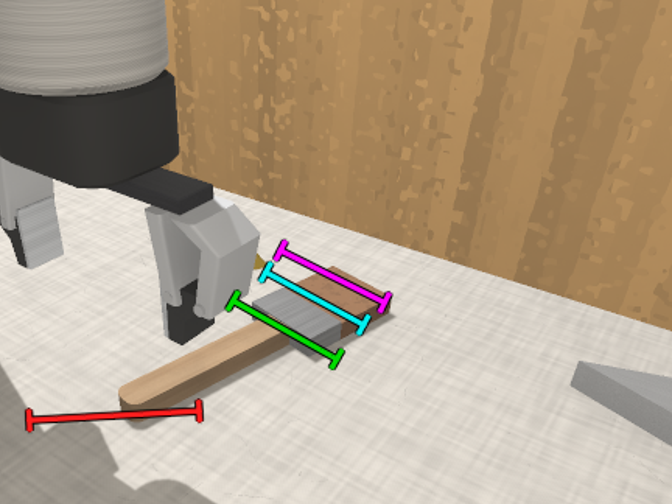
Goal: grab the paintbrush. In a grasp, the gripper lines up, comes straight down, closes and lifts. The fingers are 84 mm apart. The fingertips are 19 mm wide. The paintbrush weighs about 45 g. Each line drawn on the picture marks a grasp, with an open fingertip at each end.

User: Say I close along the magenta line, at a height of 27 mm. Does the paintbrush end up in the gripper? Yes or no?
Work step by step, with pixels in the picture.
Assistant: Open fingertips: (280, 250) and (384, 302)
Way in: clear.
Between the pads: nothing. They close 15 mm short of it.
Answer: No
